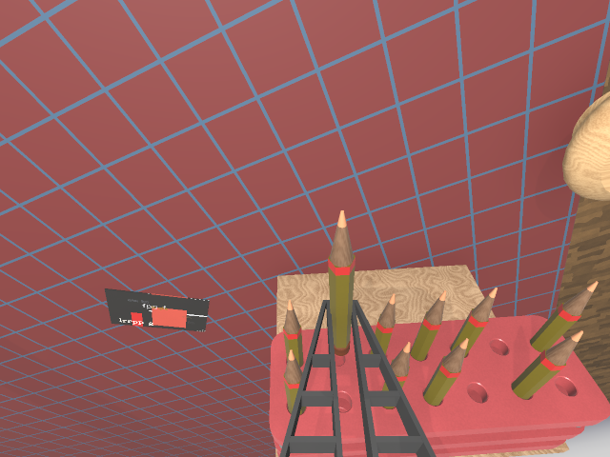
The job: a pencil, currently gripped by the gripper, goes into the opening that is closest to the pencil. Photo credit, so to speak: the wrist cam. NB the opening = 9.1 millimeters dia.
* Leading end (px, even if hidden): (340, 347)
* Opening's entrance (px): (336, 357)
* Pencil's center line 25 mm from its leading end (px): (340, 324)
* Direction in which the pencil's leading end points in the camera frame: [0.08, 0.66, 0.75]
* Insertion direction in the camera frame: [0.02, 0.74, 0.67]
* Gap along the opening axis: 0.0208 m
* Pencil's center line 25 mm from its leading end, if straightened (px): (343, 319)
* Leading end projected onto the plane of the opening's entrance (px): (338, 367)
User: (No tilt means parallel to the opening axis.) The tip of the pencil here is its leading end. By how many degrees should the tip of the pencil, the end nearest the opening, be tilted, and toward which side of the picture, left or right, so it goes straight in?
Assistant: 2° to the left
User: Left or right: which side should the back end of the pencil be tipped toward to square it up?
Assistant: Right
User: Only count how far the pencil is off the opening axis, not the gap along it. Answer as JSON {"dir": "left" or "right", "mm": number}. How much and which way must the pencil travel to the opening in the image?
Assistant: {"dir": "left", "mm": 1.5}
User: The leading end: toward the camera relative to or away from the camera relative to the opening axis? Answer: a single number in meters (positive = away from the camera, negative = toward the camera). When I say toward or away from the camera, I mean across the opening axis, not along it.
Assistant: -0.0052
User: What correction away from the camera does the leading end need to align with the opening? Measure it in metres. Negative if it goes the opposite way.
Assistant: +0.0052
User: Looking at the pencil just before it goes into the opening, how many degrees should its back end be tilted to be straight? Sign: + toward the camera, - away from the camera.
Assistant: -6°
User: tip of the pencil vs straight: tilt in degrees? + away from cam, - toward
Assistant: +6°
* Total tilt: 7 degrees
